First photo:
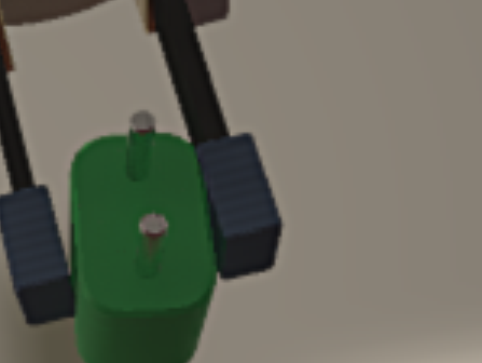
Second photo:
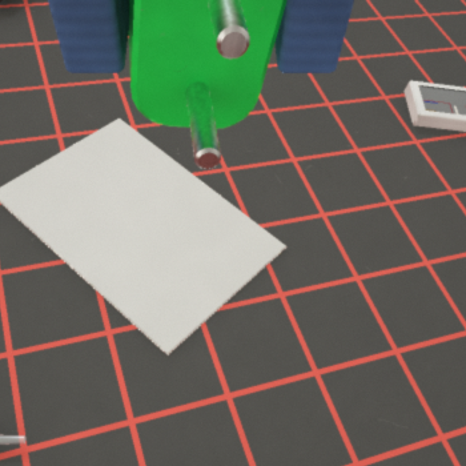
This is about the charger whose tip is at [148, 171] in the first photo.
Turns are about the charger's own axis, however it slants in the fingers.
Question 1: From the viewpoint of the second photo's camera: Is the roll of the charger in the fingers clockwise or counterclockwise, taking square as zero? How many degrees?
Clockwise, 9°
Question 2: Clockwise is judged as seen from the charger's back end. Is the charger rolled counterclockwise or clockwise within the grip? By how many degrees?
Counterclockwise, 9°
